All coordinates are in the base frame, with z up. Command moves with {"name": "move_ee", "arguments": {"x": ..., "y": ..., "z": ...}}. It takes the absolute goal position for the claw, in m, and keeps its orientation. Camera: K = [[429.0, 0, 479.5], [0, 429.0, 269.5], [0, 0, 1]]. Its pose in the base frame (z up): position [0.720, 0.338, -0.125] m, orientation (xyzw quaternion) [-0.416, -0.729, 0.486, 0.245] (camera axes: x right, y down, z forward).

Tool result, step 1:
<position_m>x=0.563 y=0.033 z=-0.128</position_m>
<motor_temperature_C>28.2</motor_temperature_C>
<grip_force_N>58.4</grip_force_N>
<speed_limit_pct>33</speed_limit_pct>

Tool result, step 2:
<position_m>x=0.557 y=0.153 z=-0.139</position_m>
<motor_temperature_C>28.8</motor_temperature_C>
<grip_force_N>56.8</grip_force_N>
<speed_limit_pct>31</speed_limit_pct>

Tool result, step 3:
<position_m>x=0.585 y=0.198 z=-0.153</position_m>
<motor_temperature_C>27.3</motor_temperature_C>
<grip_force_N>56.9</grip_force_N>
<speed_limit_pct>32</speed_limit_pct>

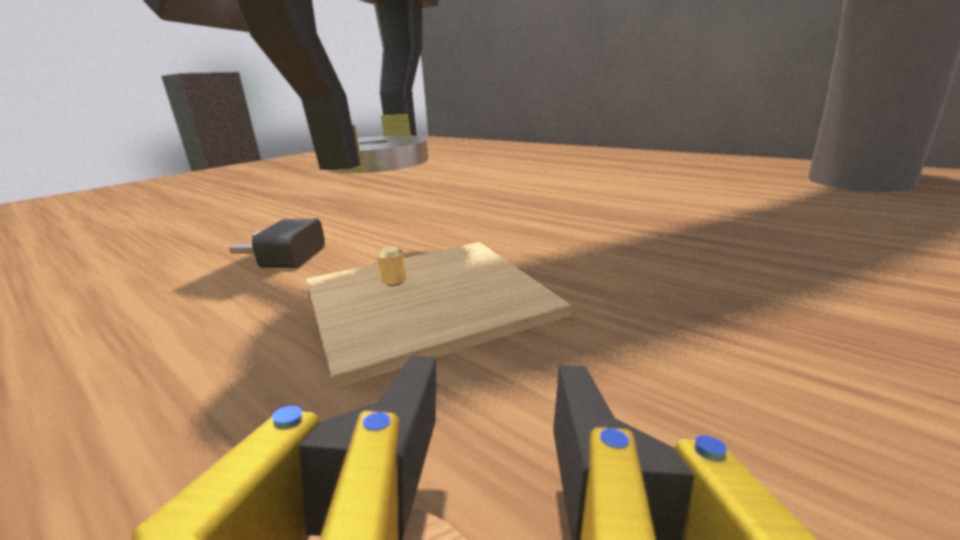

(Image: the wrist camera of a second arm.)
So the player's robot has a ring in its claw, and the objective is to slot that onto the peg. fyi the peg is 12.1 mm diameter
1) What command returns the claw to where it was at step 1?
{"name": "move_ee", "arguments": {"x": 0.563, "y": 0.033, "z": -0.128}}
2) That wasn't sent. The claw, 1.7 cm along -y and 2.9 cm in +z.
{"name": "move_ee", "arguments": {"x": 0.585, "y": 0.181, "z": -0.124}}
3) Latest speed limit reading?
32%
